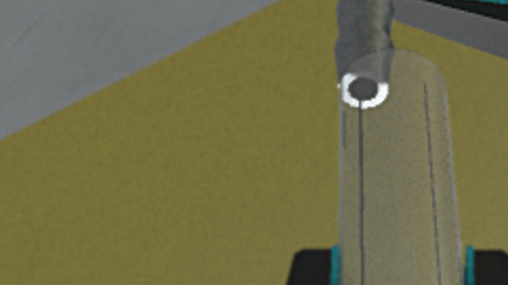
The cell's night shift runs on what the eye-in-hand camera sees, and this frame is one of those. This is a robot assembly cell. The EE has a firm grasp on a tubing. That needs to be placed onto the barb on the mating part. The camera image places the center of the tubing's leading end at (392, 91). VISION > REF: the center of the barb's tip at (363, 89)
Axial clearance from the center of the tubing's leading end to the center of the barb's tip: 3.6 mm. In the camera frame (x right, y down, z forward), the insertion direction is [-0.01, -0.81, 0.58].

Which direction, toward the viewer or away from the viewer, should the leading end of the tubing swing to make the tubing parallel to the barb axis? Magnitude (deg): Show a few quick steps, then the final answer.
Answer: If it were straight, the tubing would be seen about 41° from end-on
It's seen about 37° from end-on
Its back end leans 41 - 37 = 4° toward the viewer, so its leading end points away from the viewer
So: Toward, 4°
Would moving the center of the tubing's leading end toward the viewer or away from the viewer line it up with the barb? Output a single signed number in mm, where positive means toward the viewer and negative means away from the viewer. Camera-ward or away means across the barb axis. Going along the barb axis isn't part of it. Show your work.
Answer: Leading end at (392, 91), barb at (363, 89)
Gap along the axis ≈ 3.6 mm
Pushed straight on, it lands at (392, 70)
Its miss has a component of 19.1 px toward the viewer
Scale that way ≈ 6.65 px/mm
Offset = 19.1 / 6.65 = 2.9 mm
So: -2.9
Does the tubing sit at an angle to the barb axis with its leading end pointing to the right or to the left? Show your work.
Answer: Leading end at (392, 91)
20 mm back along its center line: (397, 212)
If it were straight, that would be at (392, 221)
The difference has a component of 5.3 px to the right
At about 9.69 px/mm, that's 5.3 / 9.69 = 0.5 mm
Its back end leans asin(0.5 / 20) = 1° that way, so its leading end points to the left
So: Left
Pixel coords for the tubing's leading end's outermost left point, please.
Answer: (339, 91)
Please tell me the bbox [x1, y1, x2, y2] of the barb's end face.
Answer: [338, 70, 387, 107]
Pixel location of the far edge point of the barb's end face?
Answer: (363, 107)
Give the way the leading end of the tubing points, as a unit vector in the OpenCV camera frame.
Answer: [-0.04, -0.77, 0.64]
